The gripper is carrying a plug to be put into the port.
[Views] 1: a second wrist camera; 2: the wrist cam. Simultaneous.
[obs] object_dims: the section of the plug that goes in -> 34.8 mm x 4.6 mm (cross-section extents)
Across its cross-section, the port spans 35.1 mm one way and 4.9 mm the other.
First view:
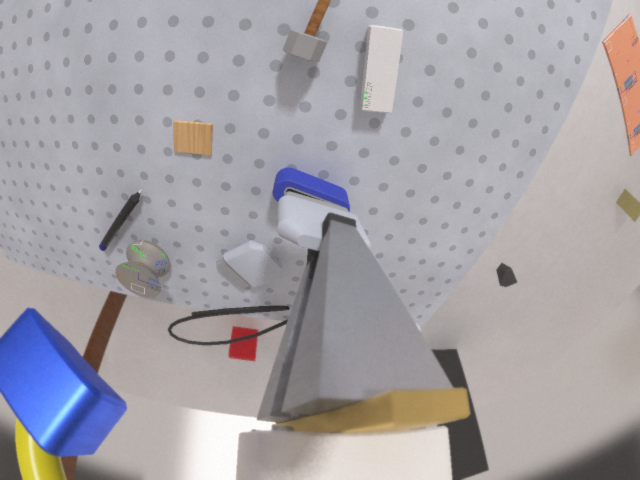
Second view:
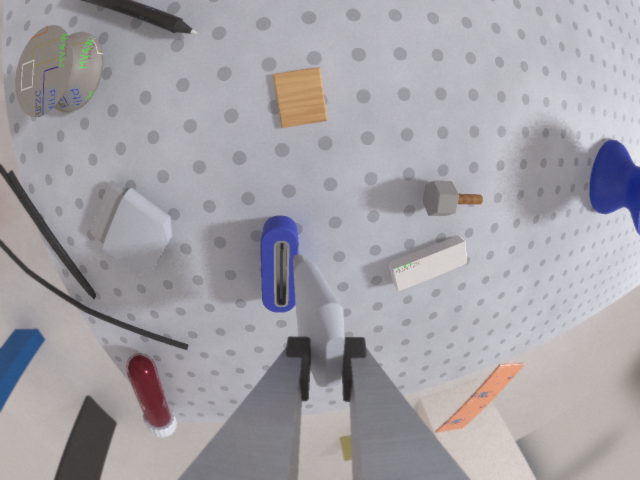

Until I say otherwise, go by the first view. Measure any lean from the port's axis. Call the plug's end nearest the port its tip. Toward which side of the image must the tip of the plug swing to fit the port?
Right
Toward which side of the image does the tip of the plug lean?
Left
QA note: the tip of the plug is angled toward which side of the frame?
Left
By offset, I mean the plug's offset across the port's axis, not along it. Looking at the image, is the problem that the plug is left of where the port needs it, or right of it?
It's right of it.
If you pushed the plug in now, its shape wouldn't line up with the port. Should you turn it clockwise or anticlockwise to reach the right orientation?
Turn it clockwise.
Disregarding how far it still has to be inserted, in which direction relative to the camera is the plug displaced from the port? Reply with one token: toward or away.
toward
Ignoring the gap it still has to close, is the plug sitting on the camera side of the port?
Yes
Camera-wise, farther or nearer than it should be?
Nearer
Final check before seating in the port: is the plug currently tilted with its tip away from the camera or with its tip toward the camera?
It is tilted with its tip 11° away from the camera.
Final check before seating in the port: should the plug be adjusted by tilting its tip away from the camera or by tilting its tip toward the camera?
It should be adjusted by tilting its tip 11° toward the camera.
